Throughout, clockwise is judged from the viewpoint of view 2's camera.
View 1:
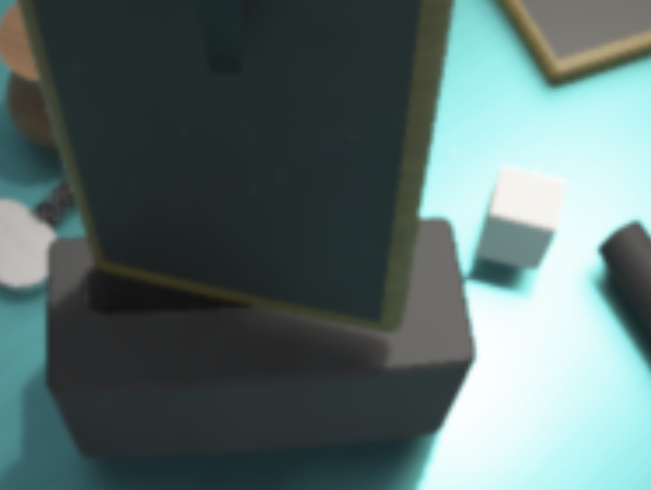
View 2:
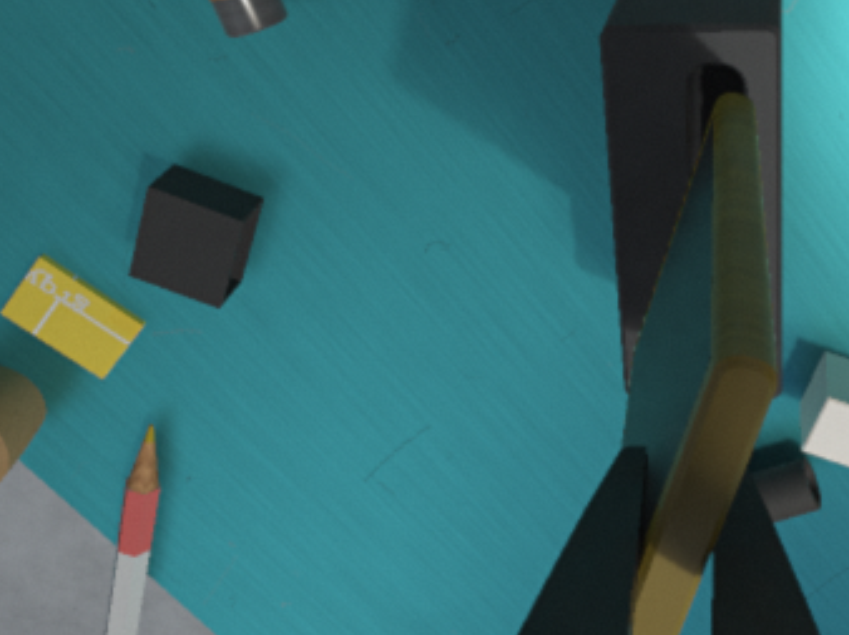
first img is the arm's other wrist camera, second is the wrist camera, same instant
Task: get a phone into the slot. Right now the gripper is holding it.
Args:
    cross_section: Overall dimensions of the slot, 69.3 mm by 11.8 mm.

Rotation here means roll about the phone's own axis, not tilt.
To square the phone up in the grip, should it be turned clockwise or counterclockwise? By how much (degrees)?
counterclockwise, 17 degrees
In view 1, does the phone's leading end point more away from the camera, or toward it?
away
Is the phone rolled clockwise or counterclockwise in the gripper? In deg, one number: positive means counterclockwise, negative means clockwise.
-17
